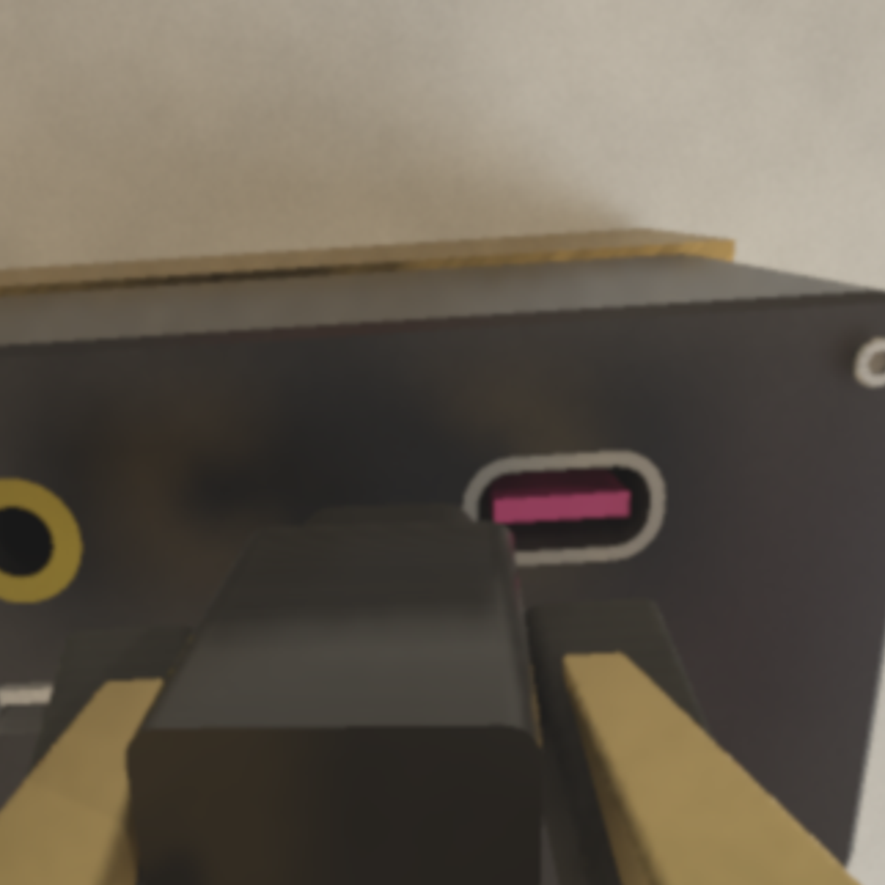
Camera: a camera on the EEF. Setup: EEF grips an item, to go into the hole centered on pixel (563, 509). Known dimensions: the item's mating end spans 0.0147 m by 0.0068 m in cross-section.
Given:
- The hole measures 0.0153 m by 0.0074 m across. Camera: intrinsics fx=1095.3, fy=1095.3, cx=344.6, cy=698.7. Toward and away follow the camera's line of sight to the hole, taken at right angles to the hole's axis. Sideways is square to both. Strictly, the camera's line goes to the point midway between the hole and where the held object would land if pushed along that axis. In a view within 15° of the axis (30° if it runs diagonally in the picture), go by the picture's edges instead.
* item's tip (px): [389, 543]
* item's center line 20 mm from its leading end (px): [371, 632]
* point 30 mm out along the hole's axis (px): [652, 636]
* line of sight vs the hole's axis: 19°
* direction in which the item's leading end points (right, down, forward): [0.10, -0.43, 0.90]
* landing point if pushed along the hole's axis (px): [386, 527]

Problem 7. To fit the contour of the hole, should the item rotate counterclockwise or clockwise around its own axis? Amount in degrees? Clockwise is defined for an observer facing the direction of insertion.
0°

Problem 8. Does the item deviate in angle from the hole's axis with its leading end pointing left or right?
right

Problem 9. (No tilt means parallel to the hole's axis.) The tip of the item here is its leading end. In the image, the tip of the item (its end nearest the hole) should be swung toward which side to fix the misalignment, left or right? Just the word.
left

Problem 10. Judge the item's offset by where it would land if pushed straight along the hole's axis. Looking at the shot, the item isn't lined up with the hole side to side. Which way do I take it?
Right

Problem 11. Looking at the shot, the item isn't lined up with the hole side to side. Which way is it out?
Left
